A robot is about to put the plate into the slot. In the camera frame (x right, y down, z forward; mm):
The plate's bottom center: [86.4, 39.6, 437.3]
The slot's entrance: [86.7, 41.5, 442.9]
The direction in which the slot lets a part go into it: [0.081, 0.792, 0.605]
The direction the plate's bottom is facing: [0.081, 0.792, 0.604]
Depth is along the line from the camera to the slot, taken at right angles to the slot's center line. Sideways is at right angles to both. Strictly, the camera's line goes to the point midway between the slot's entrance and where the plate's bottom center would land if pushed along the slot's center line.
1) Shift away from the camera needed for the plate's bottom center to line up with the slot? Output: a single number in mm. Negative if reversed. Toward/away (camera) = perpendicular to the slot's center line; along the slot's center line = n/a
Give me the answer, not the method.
+3.2
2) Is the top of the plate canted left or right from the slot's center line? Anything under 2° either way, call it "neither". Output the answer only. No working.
neither
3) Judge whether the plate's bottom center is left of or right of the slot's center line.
Right
